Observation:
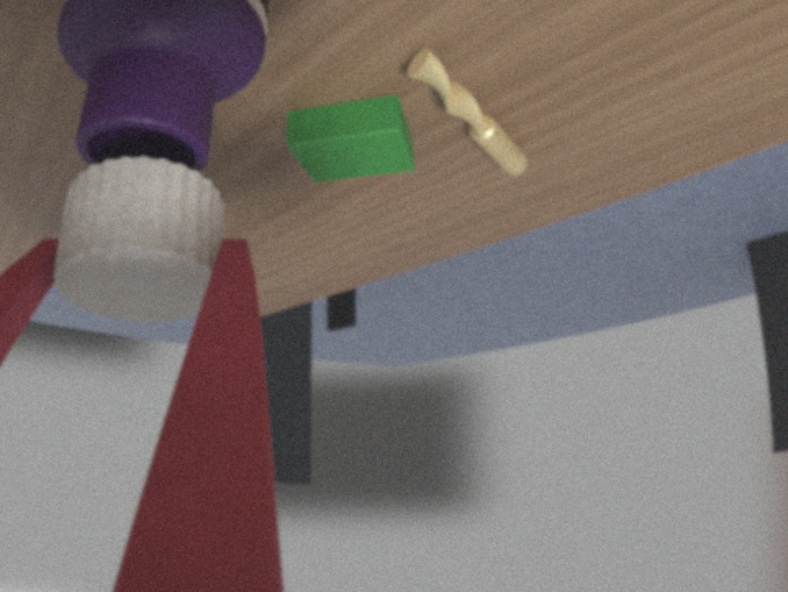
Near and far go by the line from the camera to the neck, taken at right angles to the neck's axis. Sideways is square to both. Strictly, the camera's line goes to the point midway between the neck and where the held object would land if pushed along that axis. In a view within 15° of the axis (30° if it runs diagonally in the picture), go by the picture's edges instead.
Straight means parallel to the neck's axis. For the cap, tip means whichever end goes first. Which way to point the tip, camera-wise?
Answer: Toward the camera.
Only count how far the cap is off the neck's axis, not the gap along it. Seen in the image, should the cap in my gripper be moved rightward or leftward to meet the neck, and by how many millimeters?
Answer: Leftward, 2.6 mm
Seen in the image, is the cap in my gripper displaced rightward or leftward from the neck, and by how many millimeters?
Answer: Rightward, 2.6 mm
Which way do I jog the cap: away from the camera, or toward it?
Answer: toward
